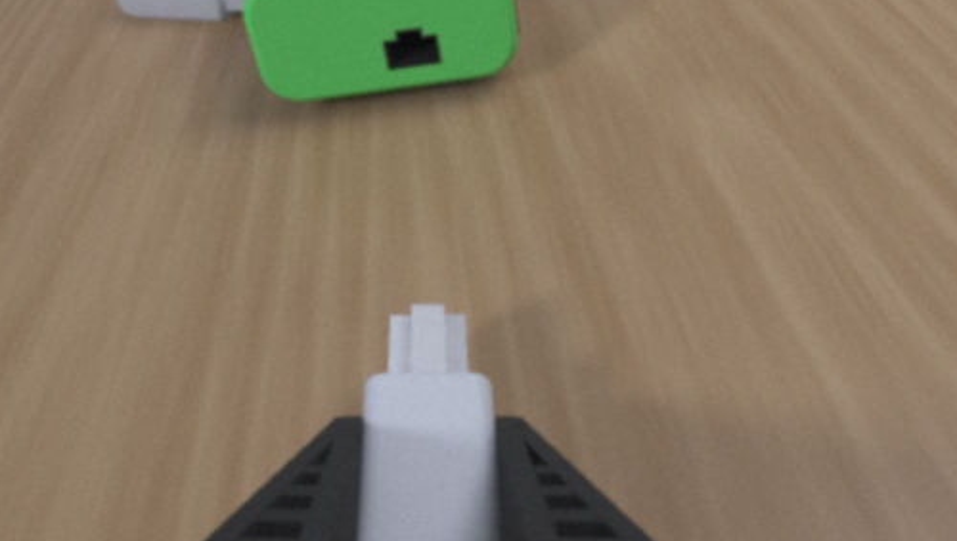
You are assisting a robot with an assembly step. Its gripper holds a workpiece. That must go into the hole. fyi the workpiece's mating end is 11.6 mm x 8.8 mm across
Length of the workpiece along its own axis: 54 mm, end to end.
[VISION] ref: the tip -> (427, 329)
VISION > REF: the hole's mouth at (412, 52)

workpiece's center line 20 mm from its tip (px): (428, 430)
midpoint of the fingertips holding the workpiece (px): (428, 459)
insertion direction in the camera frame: [0.00, -0.56, 0.83]
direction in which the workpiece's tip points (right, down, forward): [0.00, -0.55, 0.83]
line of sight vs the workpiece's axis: 45 degrees
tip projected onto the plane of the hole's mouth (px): (428, 61)
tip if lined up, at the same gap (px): (404, 318)
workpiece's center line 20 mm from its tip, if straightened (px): (427, 431)

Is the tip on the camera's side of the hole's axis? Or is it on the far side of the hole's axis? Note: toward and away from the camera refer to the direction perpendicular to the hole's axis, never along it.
far side

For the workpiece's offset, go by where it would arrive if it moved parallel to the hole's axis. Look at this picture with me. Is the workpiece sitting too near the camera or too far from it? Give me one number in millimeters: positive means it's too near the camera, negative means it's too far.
-2.3 mm

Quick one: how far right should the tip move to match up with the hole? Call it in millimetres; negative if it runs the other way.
-3.7

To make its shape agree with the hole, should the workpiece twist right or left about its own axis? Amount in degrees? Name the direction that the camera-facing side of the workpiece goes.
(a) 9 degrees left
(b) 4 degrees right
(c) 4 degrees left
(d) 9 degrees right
a

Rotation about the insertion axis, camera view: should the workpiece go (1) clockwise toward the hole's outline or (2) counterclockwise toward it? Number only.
2

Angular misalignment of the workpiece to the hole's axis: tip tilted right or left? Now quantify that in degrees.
0 degrees
